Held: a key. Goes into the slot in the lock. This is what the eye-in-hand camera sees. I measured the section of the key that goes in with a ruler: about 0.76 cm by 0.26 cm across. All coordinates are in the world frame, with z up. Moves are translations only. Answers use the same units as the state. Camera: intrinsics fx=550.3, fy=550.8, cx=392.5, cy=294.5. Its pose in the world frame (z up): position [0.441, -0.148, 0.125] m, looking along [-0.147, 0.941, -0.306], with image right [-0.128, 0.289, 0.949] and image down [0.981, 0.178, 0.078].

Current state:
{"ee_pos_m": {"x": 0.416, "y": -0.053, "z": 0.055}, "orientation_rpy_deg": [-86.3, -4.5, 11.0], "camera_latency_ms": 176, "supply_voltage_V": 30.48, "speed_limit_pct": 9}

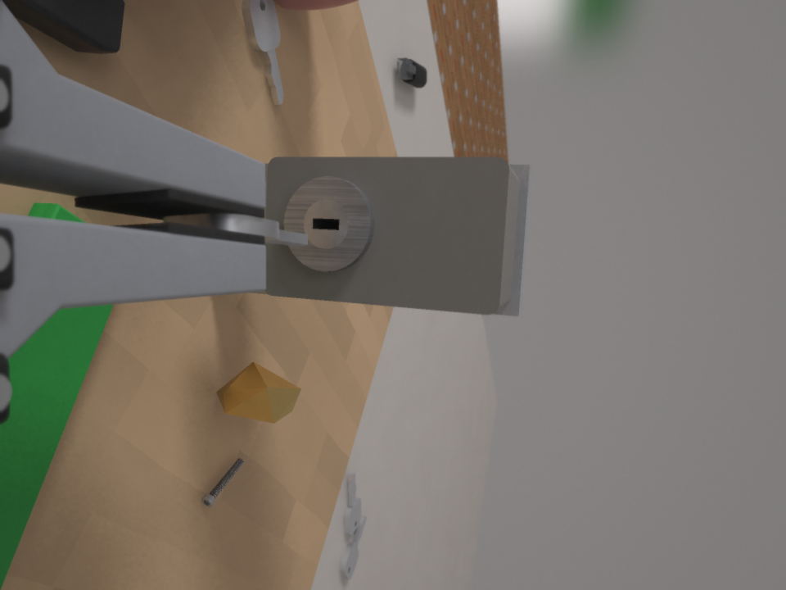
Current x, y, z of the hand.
{"x": 0.416, "y": -0.053, "z": 0.055}
